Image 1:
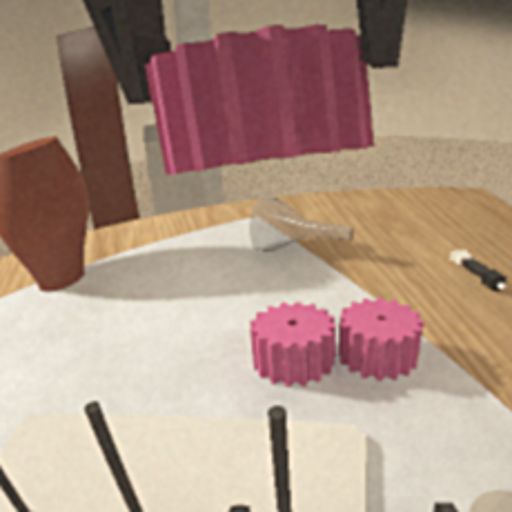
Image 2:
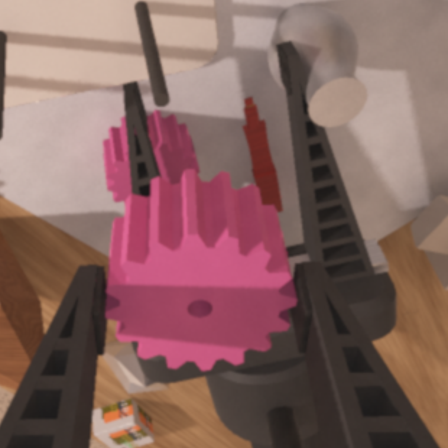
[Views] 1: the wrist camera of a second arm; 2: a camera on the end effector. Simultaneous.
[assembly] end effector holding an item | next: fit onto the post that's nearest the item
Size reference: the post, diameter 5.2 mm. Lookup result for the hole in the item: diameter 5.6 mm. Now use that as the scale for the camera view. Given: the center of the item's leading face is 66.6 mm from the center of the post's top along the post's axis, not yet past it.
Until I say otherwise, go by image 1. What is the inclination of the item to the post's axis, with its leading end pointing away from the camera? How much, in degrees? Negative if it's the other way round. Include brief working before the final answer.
If it were straight, the item would be seen about 77° from end-on
It's seen about 88° from end-on
Its rear end leans 88 - 77 = 11° away from the camera, so its leading end points towards the camera
=> -11

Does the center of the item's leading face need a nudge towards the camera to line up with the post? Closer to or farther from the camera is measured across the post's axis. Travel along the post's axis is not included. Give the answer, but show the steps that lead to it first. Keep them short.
Image 1: leading end at (269, 155), post at (277, 411)
Image 2: leading end at (196, 240), post at (161, 100)
Let g be the gap along the axis, d the offset away from image 1's camera, and s the offset to the right in image 1
s ≈ 1.6 mm
In image 1 it looks 53.2 mm out along the axis: 0.74 g + 0.67 d - 0.01 s = 53.2
In image 2 it looks 35.0 mm out along the axis: 0.6 g - 0.79 d - 0.11 s = 35.0
Solving: g = 66.5 mm, d = 6.0 mm
=> yes

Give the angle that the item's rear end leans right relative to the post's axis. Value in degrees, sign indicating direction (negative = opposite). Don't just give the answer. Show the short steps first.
Leading end at (269, 155)
20 mm back along its center line: (257, 64)
If it were straight, that would be at (265, 63)
The difference has a component of 8.8 px left
At about 5.25 px/mm, that's 8.8 / 5.25 = 1.7 mm
Its rear end leans asin(1.7 / 20) = 5° that way, so its leading end points right
=> -5
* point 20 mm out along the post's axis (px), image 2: (170, 140)
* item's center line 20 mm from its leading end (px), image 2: (199, 296)
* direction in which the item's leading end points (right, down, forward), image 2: [0.01, -0.64, 0.77]
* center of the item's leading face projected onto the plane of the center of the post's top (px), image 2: (160, 84)
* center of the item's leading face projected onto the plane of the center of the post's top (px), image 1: (281, 396)

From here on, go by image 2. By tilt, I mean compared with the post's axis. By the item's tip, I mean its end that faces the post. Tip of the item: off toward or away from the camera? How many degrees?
Away, 10°

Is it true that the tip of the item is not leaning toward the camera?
Yes
